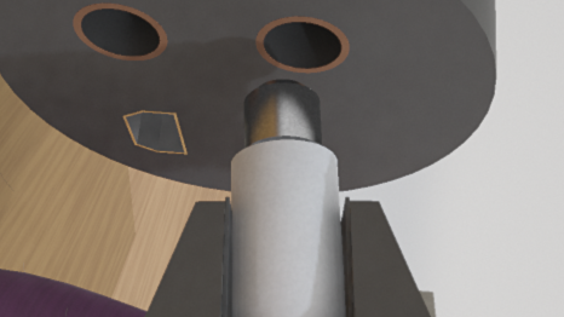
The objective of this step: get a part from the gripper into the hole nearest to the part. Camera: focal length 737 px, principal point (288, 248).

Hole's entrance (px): (302, 46)
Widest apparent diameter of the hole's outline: 78 px
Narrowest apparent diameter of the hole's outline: 47 px
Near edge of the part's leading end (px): (282, 79)
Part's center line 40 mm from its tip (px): (289, 313)
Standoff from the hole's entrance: 10 mm
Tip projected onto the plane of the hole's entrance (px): (286, 47)
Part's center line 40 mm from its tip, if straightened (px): (260, 312)

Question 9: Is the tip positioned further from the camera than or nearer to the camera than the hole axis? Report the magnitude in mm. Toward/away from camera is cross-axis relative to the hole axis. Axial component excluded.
Further, 1 mm

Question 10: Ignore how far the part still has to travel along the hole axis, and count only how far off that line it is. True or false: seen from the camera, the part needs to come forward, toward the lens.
True

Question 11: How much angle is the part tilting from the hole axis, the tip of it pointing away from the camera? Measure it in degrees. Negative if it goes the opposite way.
0

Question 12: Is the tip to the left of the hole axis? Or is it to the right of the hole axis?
Left

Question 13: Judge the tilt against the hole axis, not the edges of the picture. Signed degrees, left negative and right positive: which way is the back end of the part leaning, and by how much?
+7°

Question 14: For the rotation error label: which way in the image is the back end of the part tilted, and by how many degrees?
Right, 7°
